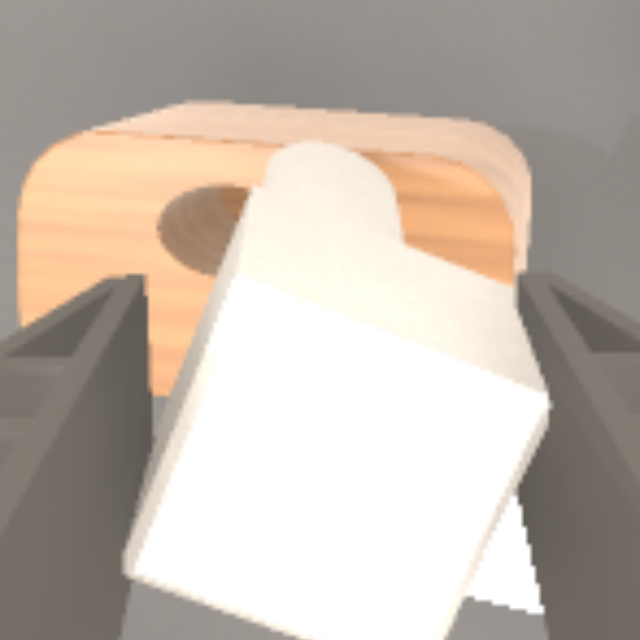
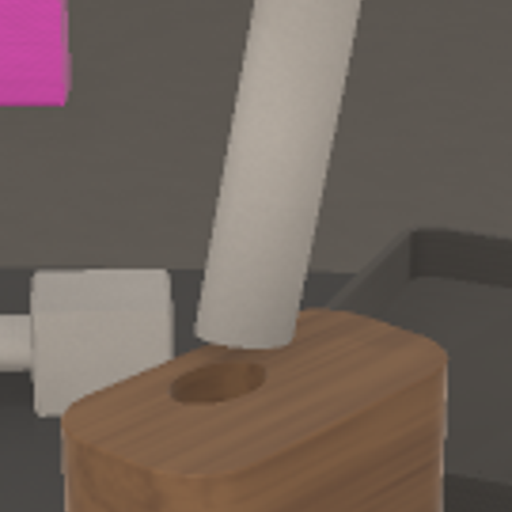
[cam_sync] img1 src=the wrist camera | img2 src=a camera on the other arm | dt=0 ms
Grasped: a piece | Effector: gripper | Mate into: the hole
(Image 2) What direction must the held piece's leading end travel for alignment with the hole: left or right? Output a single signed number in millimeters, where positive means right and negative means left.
-4.0
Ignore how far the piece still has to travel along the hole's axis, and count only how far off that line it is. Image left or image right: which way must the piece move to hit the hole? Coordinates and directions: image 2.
Image left
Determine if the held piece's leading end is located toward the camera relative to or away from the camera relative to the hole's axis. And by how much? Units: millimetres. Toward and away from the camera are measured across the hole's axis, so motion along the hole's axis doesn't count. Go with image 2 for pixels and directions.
Away, 14.2 mm
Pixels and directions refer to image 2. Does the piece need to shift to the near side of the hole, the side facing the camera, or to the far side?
near
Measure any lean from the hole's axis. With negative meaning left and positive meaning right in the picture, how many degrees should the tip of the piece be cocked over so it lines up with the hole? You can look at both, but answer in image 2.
10°
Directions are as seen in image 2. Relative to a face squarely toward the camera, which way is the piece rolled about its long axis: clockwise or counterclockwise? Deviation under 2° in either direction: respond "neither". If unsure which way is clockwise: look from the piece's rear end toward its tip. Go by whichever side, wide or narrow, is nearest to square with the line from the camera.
Counterclockwise
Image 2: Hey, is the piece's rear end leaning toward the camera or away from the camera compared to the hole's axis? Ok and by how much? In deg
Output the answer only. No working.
Away, 3°
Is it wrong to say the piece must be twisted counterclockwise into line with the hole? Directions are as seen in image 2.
No
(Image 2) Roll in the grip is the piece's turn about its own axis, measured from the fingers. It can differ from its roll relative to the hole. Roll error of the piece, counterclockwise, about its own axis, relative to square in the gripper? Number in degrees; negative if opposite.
-23
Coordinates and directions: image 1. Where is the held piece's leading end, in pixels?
(331, 188)
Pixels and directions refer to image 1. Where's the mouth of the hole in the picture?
(227, 232)
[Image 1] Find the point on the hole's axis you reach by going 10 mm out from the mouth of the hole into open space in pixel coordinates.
(209, 244)
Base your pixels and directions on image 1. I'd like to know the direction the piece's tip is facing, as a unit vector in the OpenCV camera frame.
[-0.01, -0.34, 0.94]
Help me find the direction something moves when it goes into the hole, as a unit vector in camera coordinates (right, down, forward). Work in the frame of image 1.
[0.15, -0.23, 0.96]
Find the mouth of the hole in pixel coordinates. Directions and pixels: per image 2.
(218, 382)
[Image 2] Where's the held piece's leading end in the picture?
(244, 335)
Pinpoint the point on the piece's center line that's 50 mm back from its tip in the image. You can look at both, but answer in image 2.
(304, 24)
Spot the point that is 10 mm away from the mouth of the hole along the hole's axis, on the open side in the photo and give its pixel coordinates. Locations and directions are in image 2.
(217, 321)
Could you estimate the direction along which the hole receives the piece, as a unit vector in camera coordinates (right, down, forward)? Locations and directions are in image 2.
[-0.07, 0.89, 0.45]
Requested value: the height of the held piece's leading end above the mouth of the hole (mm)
1.7 mm
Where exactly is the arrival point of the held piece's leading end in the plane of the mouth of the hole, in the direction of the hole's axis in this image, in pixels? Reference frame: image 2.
(244, 345)
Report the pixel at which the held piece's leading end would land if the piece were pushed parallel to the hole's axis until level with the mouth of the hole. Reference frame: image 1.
(333, 187)
